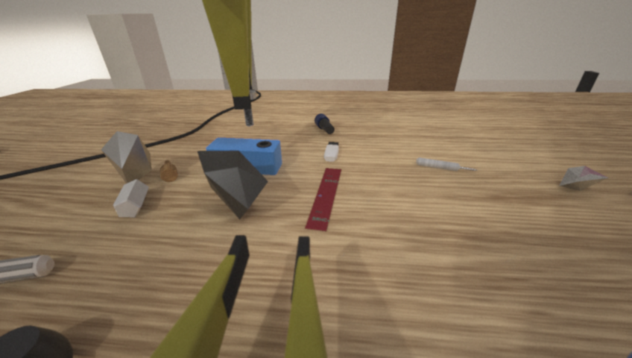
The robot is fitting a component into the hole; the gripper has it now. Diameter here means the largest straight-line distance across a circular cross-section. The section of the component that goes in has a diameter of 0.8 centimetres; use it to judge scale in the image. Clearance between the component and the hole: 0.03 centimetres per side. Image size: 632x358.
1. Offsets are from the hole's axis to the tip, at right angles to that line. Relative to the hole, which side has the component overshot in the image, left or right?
Left
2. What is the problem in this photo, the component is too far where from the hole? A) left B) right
A
